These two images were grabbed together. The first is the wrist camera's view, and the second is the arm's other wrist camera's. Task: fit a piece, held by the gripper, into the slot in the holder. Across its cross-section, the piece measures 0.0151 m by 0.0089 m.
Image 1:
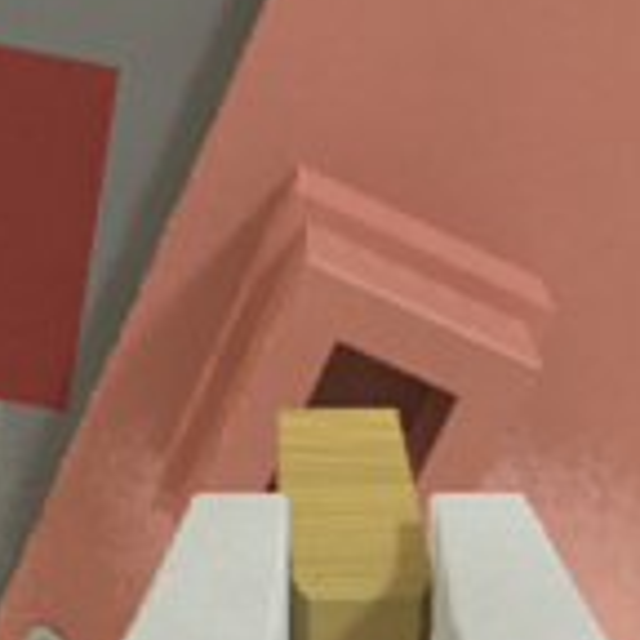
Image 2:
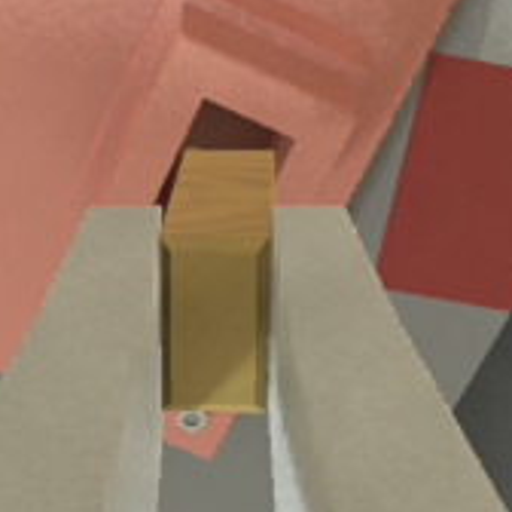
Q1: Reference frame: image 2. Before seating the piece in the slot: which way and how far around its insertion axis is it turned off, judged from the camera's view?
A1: counterclockwise 25°

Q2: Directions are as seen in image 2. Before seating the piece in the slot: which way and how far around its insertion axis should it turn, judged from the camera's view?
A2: clockwise 25°

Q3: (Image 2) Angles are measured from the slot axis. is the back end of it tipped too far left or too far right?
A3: left

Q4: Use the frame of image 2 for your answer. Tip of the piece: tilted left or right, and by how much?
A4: Right by 3°

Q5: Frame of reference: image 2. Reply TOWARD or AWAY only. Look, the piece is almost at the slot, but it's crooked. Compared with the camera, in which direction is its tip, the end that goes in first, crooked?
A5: AWAY

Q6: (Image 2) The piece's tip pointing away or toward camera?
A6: away

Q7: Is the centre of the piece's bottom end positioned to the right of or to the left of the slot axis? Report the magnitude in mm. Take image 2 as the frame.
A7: Right, 1.4 mm

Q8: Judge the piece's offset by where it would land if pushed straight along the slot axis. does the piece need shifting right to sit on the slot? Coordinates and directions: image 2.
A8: no

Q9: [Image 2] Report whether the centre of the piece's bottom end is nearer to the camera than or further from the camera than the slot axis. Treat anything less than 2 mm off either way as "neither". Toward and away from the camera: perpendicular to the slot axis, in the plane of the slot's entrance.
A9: neither
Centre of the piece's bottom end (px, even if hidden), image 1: x=335, y=497
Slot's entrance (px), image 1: x=352, y=461
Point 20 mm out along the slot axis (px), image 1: x=356, y=535
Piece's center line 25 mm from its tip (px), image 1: x=354, y=634
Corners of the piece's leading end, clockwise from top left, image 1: x=290, y=417, x=381, y=416, x=379, y=574, x=291, y=575
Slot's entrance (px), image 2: x=216, y=188
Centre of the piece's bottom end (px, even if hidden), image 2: x=229, y=220
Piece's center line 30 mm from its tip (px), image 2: x=215, y=314
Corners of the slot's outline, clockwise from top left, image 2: x=203, y=97, x=296, y=139, x=228, y=274, x=138, y=235
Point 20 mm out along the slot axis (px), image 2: x=215, y=256
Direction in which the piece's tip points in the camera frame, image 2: [0.05, -0.35, 0.94]
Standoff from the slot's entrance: 10.1 mm
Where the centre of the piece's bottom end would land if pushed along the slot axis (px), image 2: x=229, y=188
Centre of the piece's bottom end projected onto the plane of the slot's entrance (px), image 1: x=335, y=461

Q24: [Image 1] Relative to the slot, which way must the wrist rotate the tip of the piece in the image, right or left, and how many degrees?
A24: Right, 2 degrees
